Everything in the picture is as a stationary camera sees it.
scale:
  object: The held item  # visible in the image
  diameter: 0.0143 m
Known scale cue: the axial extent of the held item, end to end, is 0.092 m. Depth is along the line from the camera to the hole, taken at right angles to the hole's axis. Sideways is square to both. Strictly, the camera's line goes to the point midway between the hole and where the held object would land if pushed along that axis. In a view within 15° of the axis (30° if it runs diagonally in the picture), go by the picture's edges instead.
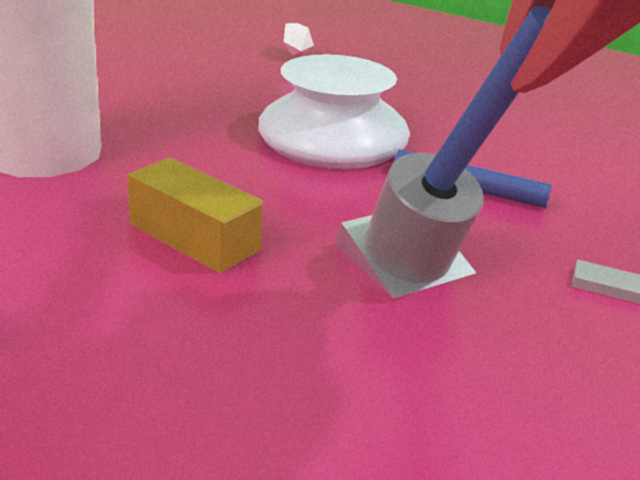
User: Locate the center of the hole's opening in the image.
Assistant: (439, 186)
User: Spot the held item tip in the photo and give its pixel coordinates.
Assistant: (438, 178)
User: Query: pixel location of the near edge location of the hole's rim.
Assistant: (434, 196)
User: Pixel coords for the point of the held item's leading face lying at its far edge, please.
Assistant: (443, 169)
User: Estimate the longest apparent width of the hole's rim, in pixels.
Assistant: 38
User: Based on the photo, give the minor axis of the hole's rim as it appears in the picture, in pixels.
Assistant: 23
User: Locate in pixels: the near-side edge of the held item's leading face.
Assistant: (434, 187)
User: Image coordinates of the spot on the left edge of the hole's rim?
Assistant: (422, 178)
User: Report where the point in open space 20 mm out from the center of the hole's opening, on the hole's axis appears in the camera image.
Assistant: (454, 153)
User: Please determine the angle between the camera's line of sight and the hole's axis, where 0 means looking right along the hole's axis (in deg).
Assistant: 52
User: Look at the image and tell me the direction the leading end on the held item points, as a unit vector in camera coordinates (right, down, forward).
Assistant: [-0.33, 0.59, 0.74]
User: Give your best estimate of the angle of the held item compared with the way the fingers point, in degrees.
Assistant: 0
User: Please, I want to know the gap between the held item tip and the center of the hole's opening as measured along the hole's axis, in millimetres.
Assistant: 1.2
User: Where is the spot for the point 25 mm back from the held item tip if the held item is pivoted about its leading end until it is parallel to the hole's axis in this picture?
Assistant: (457, 137)
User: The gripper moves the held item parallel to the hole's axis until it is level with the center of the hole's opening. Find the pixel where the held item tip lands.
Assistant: (438, 180)
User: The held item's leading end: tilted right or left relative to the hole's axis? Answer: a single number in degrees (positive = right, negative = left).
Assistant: -8
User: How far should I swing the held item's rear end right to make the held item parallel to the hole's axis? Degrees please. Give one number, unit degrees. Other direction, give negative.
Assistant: -8
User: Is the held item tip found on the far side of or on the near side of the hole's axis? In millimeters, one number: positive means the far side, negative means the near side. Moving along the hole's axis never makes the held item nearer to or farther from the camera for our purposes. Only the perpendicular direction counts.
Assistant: +3.4
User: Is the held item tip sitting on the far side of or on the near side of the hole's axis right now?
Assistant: far side
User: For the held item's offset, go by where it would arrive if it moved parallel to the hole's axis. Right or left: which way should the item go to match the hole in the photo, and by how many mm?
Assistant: Right, 1.6 mm
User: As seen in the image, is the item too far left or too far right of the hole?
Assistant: Too far left
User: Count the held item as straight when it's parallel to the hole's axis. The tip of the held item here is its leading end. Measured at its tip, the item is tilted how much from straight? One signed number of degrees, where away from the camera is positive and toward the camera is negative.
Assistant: +2°
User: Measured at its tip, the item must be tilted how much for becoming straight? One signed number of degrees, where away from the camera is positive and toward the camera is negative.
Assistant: -2°
